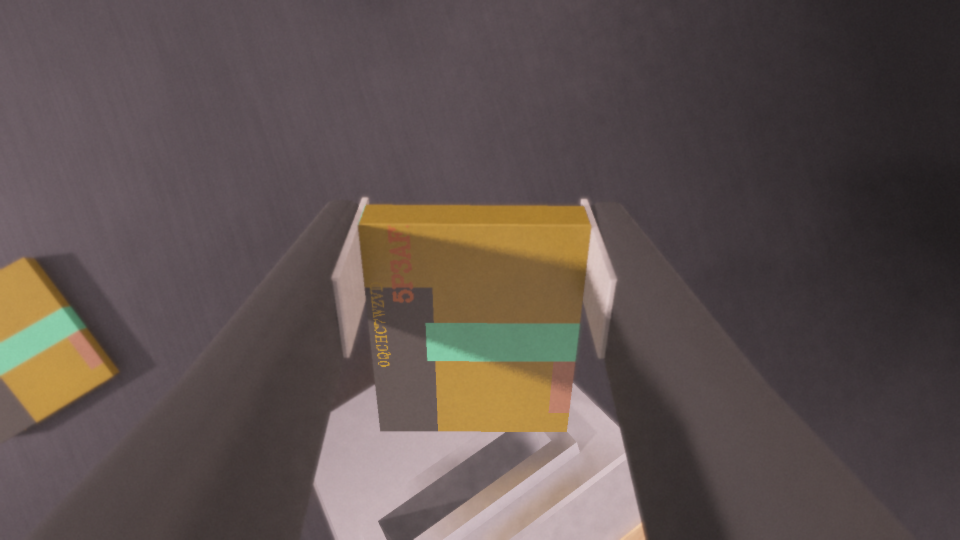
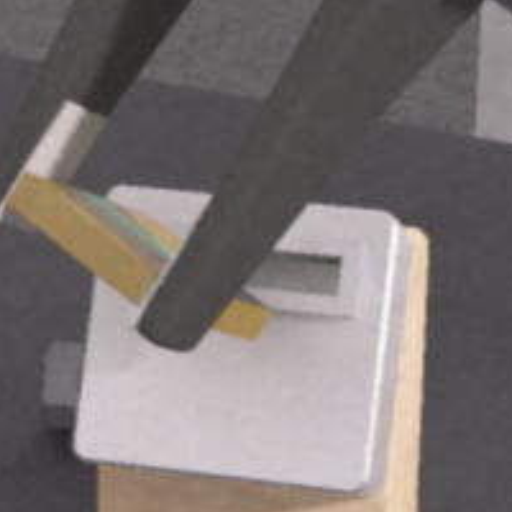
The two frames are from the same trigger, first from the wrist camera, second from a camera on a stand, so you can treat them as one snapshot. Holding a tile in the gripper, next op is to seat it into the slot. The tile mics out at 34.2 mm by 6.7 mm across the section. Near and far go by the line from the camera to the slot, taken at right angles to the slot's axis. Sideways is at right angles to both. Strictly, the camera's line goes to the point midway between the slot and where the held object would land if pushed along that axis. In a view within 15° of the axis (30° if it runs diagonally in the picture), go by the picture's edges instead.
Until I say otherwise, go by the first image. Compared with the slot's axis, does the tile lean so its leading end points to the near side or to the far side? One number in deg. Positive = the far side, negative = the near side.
-1

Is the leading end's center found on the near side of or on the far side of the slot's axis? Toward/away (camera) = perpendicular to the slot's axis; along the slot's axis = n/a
far side

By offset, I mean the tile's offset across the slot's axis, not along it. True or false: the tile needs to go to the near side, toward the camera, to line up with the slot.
True

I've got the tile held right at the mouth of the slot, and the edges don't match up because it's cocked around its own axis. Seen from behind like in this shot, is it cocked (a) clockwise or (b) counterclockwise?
a

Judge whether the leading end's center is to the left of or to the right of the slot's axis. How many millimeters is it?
6.5 mm right

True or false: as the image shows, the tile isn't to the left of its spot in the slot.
True

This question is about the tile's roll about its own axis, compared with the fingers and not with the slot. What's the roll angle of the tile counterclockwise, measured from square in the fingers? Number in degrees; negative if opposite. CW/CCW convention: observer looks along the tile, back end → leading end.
0
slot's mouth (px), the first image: (465, 480)
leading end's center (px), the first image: (473, 418)
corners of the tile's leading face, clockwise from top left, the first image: (385, 405), (562, 406), (566, 432), (380, 432)
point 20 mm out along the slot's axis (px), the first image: (432, 418)
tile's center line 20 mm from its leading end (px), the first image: (474, 334)
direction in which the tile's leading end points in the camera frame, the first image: [-0.01, 0.85, 0.52]
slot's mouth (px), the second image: (248, 267)
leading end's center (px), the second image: (200, 277)
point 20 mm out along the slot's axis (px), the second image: (228, 254)
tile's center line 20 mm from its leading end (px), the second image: (146, 259)
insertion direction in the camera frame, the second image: [0.21, 0.12, 0.97]
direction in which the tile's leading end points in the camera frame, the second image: [0.49, 0.17, 0.85]
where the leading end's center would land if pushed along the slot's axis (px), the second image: (210, 283)
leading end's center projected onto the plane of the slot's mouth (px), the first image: (486, 446)

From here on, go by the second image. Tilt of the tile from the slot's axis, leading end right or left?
right

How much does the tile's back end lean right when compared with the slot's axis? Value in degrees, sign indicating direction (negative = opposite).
-18
